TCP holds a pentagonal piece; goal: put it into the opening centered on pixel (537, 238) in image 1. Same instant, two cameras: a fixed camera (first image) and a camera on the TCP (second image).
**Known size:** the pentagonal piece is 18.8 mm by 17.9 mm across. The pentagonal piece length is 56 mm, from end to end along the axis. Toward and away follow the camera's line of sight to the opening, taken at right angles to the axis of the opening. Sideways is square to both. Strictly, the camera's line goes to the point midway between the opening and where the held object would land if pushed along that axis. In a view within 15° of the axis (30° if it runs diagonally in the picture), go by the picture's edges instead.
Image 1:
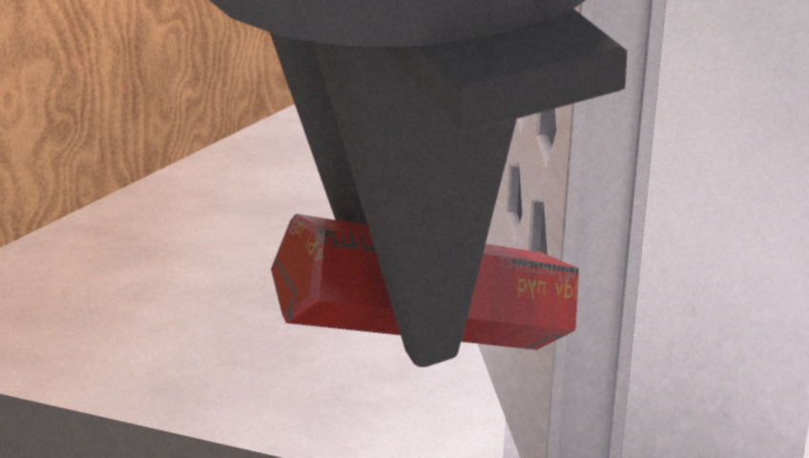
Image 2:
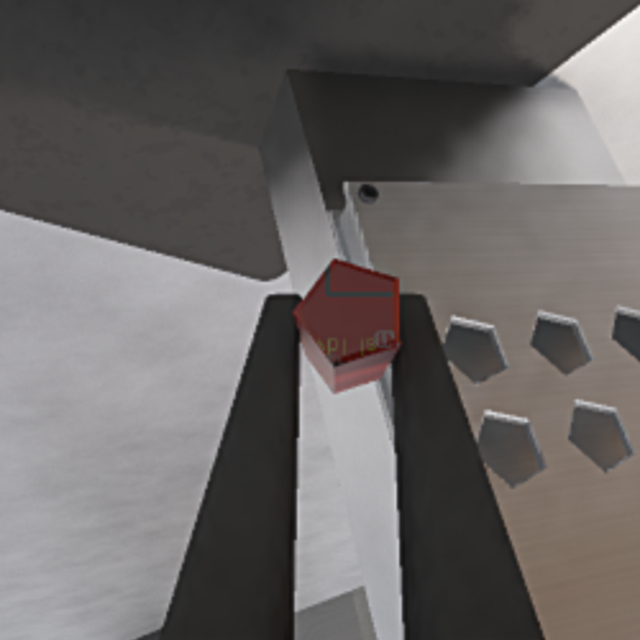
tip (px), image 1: (554, 301)
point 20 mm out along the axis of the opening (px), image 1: (447, 239)
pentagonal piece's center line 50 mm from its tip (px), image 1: (323, 270)
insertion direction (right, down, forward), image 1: [0.99, 0.00, 0.10]
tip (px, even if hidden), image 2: (346, 355)
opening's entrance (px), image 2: (474, 348)
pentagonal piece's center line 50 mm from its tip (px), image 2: (351, 316)
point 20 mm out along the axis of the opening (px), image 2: (511, 310)
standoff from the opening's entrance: 4.7 mm
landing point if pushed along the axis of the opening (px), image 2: (340, 364)
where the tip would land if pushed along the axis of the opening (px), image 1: (578, 301)
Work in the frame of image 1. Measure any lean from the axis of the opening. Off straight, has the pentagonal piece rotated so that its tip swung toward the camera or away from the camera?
Away from the camera
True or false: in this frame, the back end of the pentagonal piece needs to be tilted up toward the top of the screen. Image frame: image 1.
False
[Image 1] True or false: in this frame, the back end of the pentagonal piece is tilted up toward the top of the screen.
True
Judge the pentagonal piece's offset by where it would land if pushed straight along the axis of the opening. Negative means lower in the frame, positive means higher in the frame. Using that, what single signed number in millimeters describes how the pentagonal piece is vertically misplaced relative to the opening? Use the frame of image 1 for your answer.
-12.8 mm
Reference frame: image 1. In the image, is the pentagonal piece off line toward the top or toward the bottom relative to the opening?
Toward the bottom
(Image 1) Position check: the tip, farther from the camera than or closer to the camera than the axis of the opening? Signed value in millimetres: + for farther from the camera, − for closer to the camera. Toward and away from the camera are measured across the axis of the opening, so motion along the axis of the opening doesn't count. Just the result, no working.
-36.5
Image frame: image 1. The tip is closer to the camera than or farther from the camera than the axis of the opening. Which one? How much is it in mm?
closer, 36.5 mm
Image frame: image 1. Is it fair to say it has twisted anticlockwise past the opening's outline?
No
